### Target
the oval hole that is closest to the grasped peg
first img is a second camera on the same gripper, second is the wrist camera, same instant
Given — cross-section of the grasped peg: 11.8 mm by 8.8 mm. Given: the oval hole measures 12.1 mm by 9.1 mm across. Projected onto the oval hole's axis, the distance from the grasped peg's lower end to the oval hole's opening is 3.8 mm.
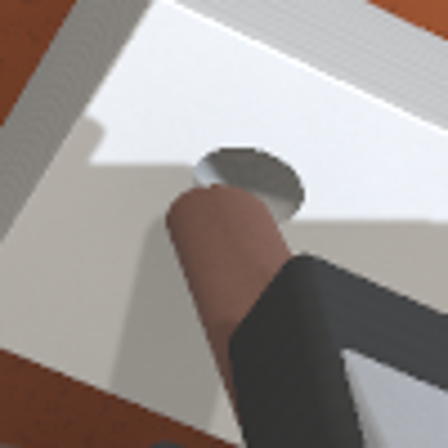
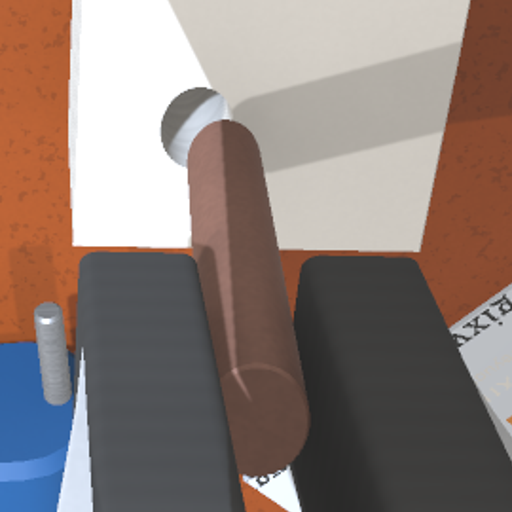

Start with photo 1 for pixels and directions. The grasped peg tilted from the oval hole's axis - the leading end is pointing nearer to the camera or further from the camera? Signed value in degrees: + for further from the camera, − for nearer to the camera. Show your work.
Leading end at (220, 223)
10 mm back along its center line: (247, 286)
If it were straight, that would be at (232, 291)
The difference has a component of 1.5 px nearer to the camera
At about 8.73 px/mm, that's 1.5 / 8.73 = 0.2 mm
Its back end leans asin(0.2 / 10) = 1° that way, so its leading end points further from the camera
Answer: 1
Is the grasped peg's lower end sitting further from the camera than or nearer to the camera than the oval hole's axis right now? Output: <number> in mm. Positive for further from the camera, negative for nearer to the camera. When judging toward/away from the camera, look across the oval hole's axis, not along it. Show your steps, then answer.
Photo 1: leading end at (220, 223), oval hole at (248, 187)
Photo 2: leading end at (223, 161), oval hole at (197, 128)
Let g be the gap along the axis, d the offset away from photo 1's camera, and s the offset to the right in photo 1
s ≈ -3.4 mm
In photo 1 it looks 2.9 mm out along the axis: 0.59 g + 0.81 d + 0.02 s = 2.9
In photo 2 it looks 4.5 mm out along the axis: 0.59 g - 0.33 d - 0.74 s = 4.5
Solving: g = 3.8 mm, d = 0.9 mm
Answer: 0.9
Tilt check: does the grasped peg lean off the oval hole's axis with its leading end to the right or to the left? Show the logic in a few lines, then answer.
Leading end at (220, 223)
10 mm back along its center line: (247, 286)
If it were straight, that would be at (232, 291)
The difference has a component of 15.7 px to the right
At about 10.94 px/mm, that's 15.7 / 10.94 = 1.4 mm
Its back end leans asin(1.4 / 10) = 8° that way, so its leading end points to the left
Answer: Left
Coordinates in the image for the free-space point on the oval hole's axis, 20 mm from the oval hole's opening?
(278, 324)
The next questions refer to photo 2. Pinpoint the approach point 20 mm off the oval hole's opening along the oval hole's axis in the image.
(223, 239)
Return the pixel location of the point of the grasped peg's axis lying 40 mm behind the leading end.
(254, 411)
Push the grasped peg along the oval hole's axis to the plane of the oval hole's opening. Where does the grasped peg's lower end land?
(218, 142)
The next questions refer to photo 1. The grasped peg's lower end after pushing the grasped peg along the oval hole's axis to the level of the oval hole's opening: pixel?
(216, 200)
